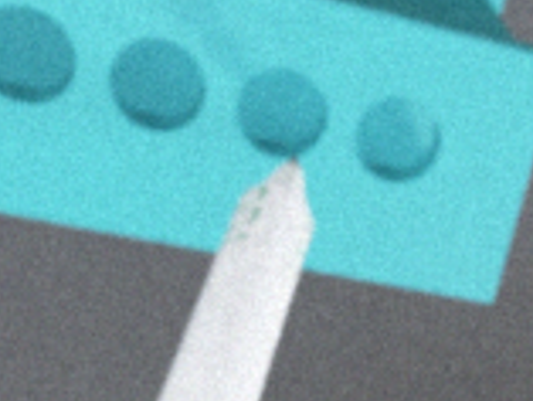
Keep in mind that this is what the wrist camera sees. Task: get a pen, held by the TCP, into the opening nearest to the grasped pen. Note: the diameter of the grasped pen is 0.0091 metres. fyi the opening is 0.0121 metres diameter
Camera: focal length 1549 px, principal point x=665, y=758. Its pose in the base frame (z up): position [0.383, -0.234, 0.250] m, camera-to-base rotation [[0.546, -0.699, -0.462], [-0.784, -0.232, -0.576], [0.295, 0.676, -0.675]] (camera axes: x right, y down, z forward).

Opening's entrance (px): x=282, y=114
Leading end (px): x=295, y=159
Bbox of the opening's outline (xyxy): [235, 67, 327, 158]
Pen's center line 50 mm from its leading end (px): x=222, y=363
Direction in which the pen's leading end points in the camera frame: [0.00, -0.72, 0.69]
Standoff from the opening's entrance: 3.2 mm
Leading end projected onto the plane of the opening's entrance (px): x=292, y=149

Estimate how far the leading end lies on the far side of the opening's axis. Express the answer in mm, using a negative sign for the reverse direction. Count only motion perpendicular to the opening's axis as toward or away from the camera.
+4.9

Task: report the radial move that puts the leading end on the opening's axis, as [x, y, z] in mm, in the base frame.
[3.7, 3.2, 0.0]

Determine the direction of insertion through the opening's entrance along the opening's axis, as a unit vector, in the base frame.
[0.00, 0.00, -1.00]

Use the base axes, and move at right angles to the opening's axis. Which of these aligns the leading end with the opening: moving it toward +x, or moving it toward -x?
+x

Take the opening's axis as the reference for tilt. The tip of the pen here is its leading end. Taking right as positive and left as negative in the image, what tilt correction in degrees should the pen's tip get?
-17°

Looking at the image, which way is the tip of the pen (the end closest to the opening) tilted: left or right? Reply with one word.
right
